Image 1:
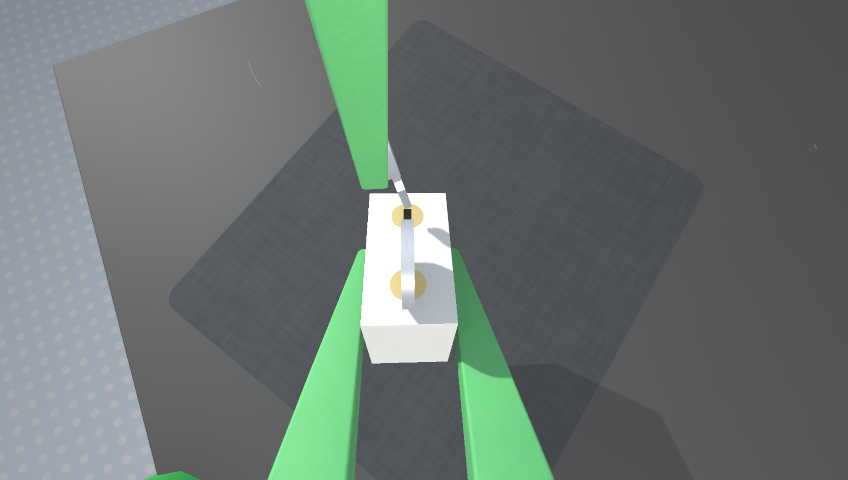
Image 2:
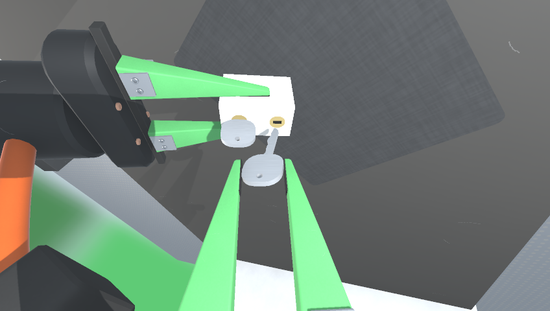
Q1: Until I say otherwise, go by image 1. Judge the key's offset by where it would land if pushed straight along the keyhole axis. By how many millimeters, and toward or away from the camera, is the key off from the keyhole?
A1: 2 mm toward the camera.
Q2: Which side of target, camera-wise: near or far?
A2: Near.
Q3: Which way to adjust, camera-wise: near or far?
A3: Far.
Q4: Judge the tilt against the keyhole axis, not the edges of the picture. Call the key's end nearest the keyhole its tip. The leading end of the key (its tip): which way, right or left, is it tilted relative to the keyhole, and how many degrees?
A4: Right, 10°
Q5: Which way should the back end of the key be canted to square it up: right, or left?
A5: It should be canted right.
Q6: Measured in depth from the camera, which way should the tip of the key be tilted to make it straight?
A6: Toward the camera
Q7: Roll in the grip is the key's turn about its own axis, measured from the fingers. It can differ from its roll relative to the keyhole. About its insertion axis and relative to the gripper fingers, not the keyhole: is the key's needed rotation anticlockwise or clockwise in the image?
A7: clockwise
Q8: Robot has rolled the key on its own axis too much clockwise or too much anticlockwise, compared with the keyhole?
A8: anticlockwise
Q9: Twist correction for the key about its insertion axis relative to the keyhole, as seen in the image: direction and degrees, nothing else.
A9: clockwise 15°
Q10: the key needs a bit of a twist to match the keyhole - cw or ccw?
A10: cw
